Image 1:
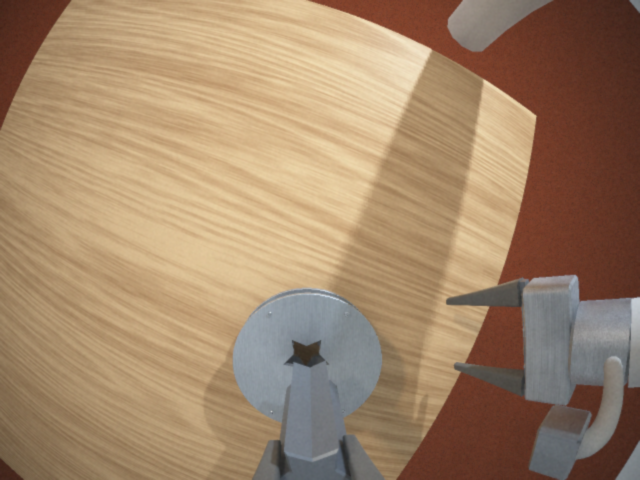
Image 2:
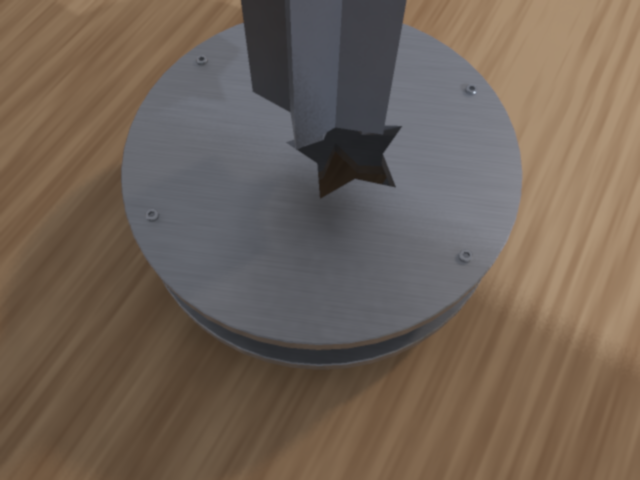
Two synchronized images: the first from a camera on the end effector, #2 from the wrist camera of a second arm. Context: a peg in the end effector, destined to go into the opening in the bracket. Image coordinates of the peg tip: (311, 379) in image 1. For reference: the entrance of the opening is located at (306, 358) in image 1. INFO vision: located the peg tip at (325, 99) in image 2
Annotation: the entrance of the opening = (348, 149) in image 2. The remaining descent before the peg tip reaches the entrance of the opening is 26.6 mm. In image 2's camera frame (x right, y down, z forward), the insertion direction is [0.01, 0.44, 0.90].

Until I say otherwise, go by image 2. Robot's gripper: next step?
Tilt the peg's tail end 2 deg toward the camera, pivoting on its leading end. Roll it 4 deg clockwise, as seen from its tail end. Move the peg 7.7 mm right and 1.9 mm away from the camera. Then push it straight in.
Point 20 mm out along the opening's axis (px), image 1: (307, 367)
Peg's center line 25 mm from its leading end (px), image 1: (311, 395)
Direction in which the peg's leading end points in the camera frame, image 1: [-0.04, 0.00, 1.00]
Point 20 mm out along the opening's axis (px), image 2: (350, 110)
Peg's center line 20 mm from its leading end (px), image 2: (326, 44)
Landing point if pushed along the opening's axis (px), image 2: (324, 153)
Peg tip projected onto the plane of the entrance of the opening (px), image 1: (309, 365)
